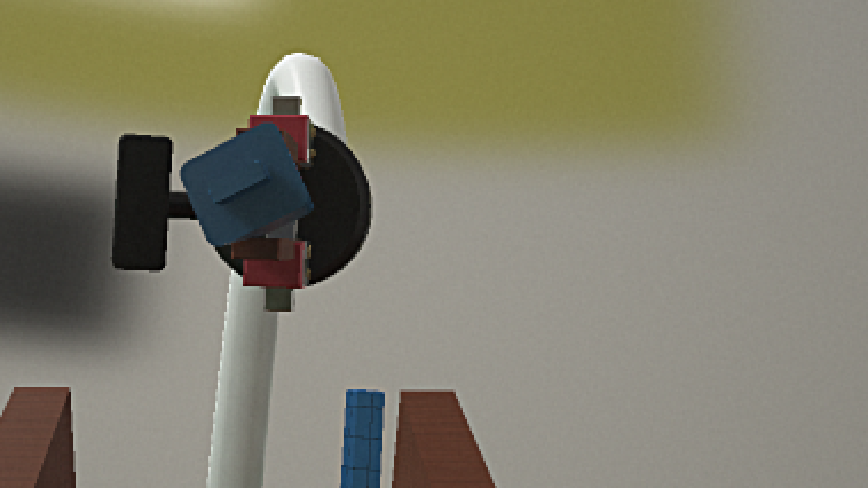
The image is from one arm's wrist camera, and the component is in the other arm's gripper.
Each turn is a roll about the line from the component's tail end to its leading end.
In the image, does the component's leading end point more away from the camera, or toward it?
toward
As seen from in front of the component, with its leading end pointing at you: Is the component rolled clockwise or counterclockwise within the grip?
counterclockwise
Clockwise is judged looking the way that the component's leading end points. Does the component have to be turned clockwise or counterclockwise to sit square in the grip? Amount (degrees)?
counterclockwise, 27°
